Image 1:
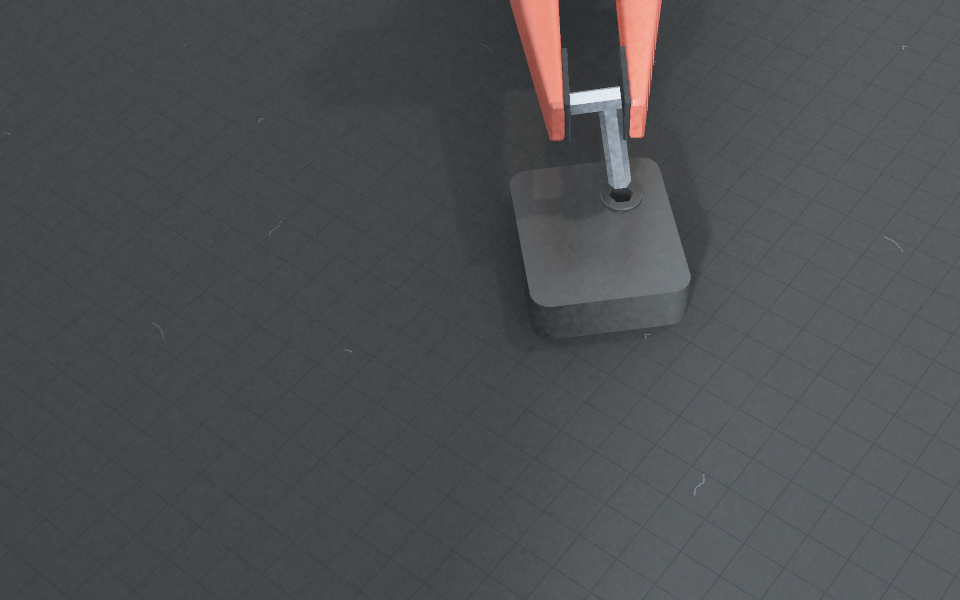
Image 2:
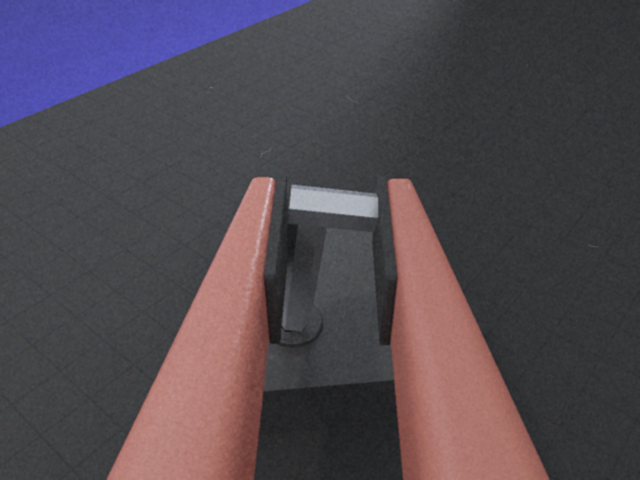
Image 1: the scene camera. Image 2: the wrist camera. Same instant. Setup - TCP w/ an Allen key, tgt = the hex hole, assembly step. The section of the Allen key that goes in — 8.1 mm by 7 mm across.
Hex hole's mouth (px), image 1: [621, 194]
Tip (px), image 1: [620, 183]
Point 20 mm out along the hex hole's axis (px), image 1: [623, 153]
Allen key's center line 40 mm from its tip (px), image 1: [608, 92]
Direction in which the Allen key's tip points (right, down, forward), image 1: [0.17, 0.70, 0.70]
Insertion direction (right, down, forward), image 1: [0.05, 0.64, 0.77]
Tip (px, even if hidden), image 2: [293, 319]
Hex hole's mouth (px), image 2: [293, 320]
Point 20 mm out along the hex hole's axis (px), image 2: [290, 260]
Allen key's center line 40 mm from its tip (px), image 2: [311, 196]
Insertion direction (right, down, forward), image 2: [0.00, 0.76, 0.65]
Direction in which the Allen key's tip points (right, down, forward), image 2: [-0.12, 0.70, 0.71]
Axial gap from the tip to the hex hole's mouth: 3.0 mm
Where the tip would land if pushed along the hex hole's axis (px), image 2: [294, 328]
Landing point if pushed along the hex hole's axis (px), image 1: [619, 189]
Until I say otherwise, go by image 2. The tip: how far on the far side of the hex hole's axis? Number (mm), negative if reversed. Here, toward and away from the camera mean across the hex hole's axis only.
-2.6
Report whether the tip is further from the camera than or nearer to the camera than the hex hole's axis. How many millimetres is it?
Nearer, 2.6 mm
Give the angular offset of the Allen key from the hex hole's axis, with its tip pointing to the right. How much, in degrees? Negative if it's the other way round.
-6.6
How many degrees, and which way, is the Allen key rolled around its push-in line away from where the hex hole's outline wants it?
6.9° clockwise.
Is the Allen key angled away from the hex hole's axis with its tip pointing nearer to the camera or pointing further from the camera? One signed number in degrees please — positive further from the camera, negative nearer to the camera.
5.7
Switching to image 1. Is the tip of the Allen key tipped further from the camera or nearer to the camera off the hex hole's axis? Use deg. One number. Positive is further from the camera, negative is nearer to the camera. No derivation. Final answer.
-4.4
